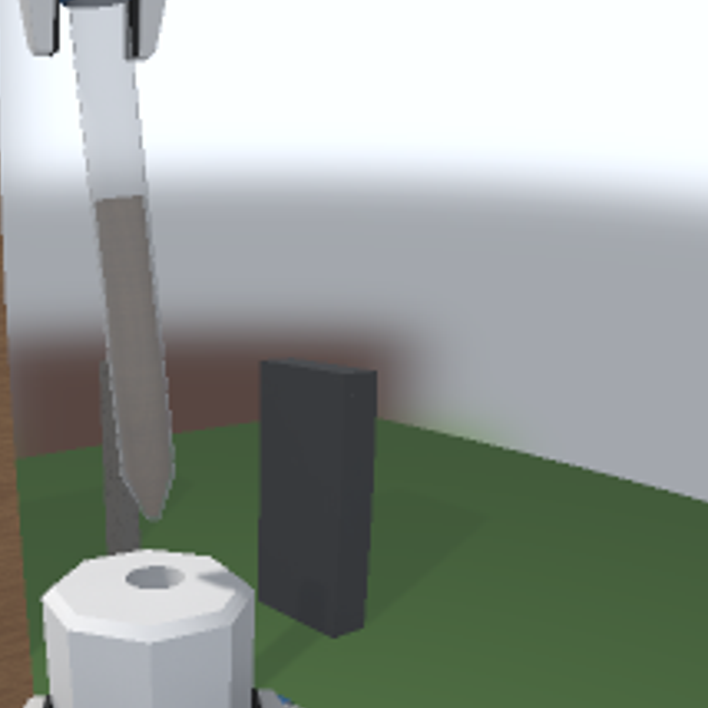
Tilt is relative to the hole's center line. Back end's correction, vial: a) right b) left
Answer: a

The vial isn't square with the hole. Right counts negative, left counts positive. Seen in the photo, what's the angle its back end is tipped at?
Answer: 4°

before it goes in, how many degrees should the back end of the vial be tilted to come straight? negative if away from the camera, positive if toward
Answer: -2°

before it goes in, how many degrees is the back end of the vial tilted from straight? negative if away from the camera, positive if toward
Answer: +2°

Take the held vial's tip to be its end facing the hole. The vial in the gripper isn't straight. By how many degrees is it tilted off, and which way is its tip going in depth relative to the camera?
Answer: 2°, tip away from the camera
